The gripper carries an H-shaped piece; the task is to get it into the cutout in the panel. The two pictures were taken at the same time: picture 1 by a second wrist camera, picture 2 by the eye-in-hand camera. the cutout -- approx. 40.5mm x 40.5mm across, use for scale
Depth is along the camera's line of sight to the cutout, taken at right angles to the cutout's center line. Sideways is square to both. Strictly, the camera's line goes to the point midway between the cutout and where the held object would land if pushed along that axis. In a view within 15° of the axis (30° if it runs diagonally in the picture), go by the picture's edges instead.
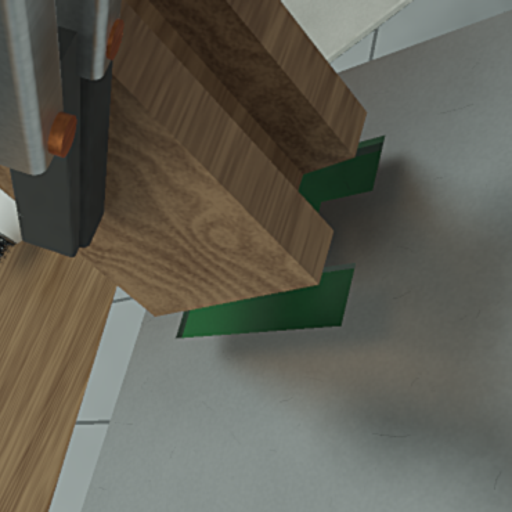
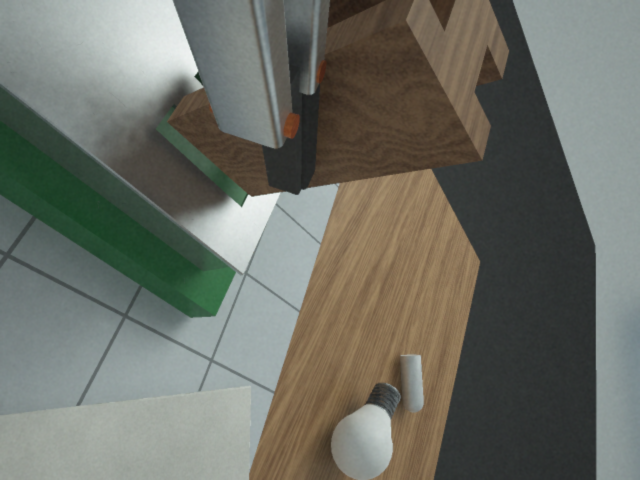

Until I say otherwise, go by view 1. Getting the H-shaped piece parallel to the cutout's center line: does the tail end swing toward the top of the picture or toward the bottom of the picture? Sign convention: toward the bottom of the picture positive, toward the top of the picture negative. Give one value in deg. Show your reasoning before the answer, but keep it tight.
Tip at (256, 219)
30 mm back along its center line: (153, 114)
If it were straight, that would be at (151, 127)
The difference has a component of 11.9 px toward the top of the picture
At about 6.0 px/mm, that's 11.9 / 6.0 = 2.0 mm
Its tail end leans asin(2.0 / 30) = 4° that way, so its tip points toward the bottom of the picture
Answer: 4
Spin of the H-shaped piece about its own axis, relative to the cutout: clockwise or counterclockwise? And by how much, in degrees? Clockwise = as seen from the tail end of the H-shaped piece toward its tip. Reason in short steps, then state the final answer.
Across its tip, its midline runs from (228, 302) to (281, 144)
Matched to the cutout, that would run from (223, 303) to (286, 143)
So it's rolled about 3° counterclockwise
Answer: 3° counterclockwise
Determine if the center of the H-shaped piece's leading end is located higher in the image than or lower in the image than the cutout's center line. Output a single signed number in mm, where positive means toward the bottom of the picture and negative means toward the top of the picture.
-1.1
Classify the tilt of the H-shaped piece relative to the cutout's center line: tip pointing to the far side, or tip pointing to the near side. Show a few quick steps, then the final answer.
Tip at (256, 219)
30 mm back along its center line: (153, 114)
If it were straight, that would be at (151, 127)
The difference has a component of 7.6 px to the far side
At about 2.72 px/mm, that's 7.6 / 2.72 = 2.8 mm
Its tail end leans asin(2.8 / 30) = 5° that way, so its tip points to the near side
Answer: Near side
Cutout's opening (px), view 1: (274, 242)
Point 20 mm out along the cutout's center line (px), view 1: (211, 188)
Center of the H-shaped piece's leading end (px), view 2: (236, 120)
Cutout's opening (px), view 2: (225, 132)
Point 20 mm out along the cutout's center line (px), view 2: (262, 114)
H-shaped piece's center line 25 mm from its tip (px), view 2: (285, 103)
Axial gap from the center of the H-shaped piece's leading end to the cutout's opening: 8.6 mm
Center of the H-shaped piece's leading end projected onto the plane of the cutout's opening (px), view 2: (221, 127)
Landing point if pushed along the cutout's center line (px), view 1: (282, 241)
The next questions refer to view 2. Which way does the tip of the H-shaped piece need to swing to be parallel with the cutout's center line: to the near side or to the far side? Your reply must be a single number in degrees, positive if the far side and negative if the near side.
-5
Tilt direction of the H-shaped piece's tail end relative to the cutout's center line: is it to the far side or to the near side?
Near side
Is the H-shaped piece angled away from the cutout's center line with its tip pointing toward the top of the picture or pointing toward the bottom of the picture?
Up
